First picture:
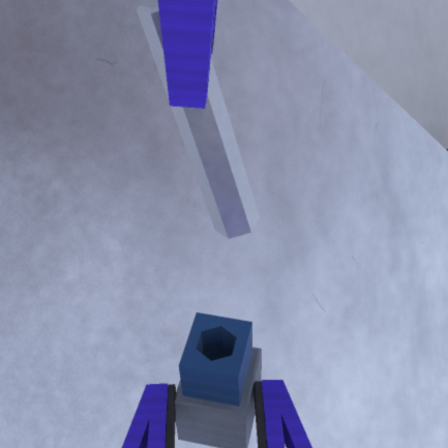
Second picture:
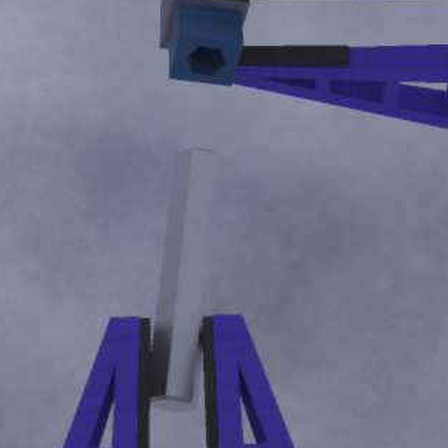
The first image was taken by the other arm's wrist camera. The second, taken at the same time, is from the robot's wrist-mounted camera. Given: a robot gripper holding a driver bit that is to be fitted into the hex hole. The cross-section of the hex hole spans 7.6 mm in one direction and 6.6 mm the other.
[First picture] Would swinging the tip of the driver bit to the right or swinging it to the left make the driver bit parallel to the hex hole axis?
Left

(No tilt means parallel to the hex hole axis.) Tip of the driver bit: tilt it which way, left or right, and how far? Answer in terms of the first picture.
13.2° to the left

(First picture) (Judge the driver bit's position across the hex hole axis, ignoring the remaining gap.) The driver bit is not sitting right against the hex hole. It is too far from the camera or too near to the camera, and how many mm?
Too far from the camera, by 2.0 mm.

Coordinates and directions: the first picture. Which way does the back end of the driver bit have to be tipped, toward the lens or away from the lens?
Toward the lens

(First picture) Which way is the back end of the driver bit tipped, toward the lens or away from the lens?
Away from the lens

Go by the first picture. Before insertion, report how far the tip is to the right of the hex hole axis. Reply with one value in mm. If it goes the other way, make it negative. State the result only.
4.5

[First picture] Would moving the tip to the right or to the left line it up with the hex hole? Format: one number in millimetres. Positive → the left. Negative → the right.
4.5

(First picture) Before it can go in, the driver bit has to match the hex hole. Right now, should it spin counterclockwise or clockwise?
counterclockwise

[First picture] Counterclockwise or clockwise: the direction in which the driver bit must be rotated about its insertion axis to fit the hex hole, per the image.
counterclockwise

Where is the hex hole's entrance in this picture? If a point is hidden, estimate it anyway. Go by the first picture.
[216, 343]

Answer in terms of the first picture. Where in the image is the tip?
[238, 225]

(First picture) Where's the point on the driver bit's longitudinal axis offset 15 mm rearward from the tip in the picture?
[211, 145]

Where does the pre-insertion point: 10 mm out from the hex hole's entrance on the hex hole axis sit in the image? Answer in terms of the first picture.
[214, 308]

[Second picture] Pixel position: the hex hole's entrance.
[206, 61]

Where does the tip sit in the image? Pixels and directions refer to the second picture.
[197, 156]

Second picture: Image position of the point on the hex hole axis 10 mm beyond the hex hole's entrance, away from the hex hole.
[208, 99]

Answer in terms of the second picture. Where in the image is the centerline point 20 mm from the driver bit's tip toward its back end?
[184, 280]

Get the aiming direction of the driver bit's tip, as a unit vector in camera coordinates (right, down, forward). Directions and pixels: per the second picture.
[0.08, -0.80, 0.60]

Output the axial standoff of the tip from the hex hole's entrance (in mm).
27.5

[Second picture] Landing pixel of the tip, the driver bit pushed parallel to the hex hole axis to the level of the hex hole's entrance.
[193, 43]

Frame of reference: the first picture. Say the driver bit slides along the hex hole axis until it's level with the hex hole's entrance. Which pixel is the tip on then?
[240, 332]

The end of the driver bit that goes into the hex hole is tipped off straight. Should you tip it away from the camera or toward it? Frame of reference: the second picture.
away

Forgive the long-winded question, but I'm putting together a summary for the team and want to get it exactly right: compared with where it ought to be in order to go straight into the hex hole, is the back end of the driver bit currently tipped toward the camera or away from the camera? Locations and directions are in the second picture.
Away
